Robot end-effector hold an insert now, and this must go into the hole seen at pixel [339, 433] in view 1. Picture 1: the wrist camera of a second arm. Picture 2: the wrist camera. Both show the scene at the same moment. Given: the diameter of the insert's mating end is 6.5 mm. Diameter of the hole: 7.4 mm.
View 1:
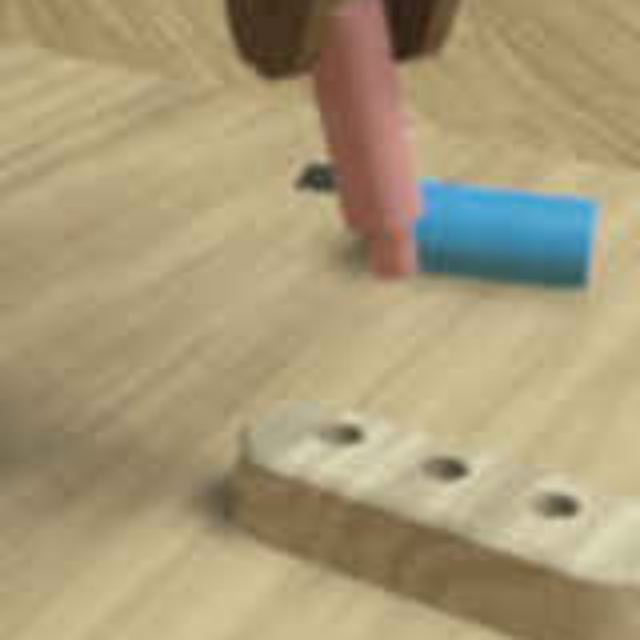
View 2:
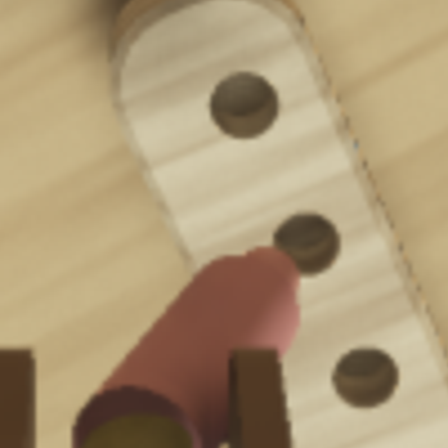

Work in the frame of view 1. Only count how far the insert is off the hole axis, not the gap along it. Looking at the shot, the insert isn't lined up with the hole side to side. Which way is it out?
Right

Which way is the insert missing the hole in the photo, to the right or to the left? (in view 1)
It's missing it to the right.

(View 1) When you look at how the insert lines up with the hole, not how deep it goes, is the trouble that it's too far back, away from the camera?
No

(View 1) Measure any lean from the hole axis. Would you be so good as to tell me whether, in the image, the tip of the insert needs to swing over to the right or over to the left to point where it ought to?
It needs to swing 14° over to the left.

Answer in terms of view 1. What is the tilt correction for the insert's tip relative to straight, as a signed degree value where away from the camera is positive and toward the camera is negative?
-11°

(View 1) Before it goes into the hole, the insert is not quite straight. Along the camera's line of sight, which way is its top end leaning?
Toward the camera
